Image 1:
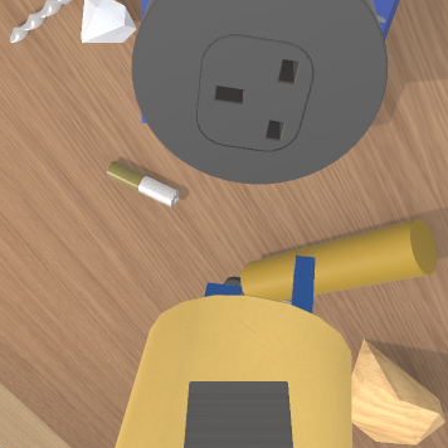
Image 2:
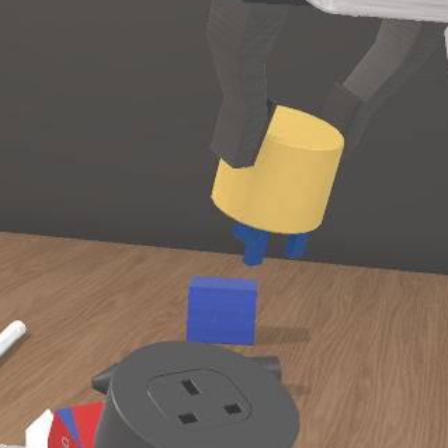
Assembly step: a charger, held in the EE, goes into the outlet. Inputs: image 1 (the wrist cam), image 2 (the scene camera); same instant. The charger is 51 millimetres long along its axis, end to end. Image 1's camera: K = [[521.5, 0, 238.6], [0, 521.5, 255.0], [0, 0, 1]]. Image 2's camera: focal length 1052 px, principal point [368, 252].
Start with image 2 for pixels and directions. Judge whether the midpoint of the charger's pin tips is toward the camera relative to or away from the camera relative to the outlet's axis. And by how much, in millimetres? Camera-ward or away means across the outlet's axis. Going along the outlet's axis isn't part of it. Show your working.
Image 2: tip at [255, 248], outlet at [199, 398]
Image 1: tip at [257, 291], outlet at [252, 98]
Let g be the gap along the axis, d the offset away from image 2's camera, and s the offset to the right in image 2
s ≈ 1.6 mm
In image 2 it looks 59.9 mm out along the axis: 0.8 g + 0.6 d = 59.9
In image 1 it looks 42.1 mm out along the axis: 0.53 g - 0.64 d - 0.55 s = 42.1
Solving: g = 77.3 mm, d = -3.2 mm
=> toward, 3.2 mm

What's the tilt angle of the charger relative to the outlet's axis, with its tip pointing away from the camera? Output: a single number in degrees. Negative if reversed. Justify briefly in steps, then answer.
Tip at [255, 248]
50 mm back along its center line: [288, 126]
If it were straight, that would be at [295, 132]
The difference has a component of 3.7 px away from the camera
At about 1.03 px/mm, that's 3.7 / 1.03 = 3.6 mm
Its tail end leans asin(3.6 / 50) = 4° that way, so its tip points toward the camera
=> -4

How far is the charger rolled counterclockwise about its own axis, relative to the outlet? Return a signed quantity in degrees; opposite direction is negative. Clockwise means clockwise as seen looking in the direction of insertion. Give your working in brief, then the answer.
Across its tip, its midline runs from [236, 234] to [276, 262]
Matched to the outlet, that would run from [239, 234] to [273, 262]
So it's rolled about 8° counterclockwise
=> 8

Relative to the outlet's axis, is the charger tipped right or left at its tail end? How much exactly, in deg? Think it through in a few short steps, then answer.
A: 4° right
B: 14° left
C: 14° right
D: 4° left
Tip at [255, 248]
50 mm back along its center line: [288, 126]
If it were straight, that would be at [295, 132]
The difference has a component of 8.8 px left
At about 2.8 px/mm, that's 8.8 / 2.8 = 3.1 mm
Its tail end leans asin(3.1 / 50) = 4° that way, so its tip points right
=> D
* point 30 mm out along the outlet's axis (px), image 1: [250, 157]
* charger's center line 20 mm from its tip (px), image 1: [247, 369]
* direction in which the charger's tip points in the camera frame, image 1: [0.13, -0.74, 0.66]
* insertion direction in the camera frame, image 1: [0.04, -0.75, 0.66]
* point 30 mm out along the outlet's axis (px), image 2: [219, 341]
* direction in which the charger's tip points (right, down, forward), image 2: [-0.28, 0.88, 0.39]
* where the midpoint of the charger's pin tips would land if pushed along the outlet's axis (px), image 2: [202, 403]
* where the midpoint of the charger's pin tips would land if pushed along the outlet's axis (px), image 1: [262, 101]
